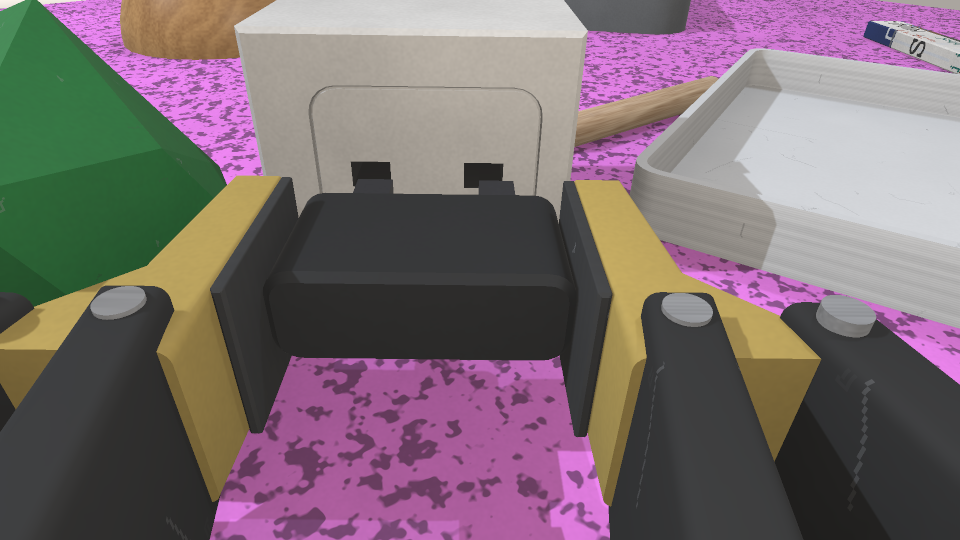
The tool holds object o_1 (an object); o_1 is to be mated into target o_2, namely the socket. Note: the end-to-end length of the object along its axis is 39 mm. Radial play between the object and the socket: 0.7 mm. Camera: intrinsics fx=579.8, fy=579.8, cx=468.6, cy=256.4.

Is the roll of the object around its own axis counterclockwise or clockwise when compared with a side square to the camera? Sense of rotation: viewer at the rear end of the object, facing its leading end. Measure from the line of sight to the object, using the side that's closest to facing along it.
Counterclockwise

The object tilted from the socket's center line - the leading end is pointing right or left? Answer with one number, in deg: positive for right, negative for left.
0

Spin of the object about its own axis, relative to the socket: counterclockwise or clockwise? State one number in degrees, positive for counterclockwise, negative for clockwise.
0

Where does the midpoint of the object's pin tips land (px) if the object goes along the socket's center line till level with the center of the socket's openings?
(438, 171)

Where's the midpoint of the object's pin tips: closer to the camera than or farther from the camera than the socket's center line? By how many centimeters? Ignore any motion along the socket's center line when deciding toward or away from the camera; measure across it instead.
0.11 cm closer

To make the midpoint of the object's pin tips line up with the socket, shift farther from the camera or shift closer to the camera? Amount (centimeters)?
0.11 cm farther

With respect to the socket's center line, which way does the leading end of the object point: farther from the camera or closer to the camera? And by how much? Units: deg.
0 degrees

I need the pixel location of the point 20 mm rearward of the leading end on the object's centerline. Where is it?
(429, 244)

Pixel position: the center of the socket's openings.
(427, 175)

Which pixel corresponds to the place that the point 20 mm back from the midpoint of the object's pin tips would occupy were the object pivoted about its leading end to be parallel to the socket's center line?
(429, 245)

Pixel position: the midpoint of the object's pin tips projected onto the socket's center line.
(424, 192)

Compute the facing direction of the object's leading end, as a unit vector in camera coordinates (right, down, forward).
[0.00, -0.54, 0.84]

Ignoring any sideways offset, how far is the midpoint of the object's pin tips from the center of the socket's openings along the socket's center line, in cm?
0.76 cm

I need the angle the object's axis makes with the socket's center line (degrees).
0
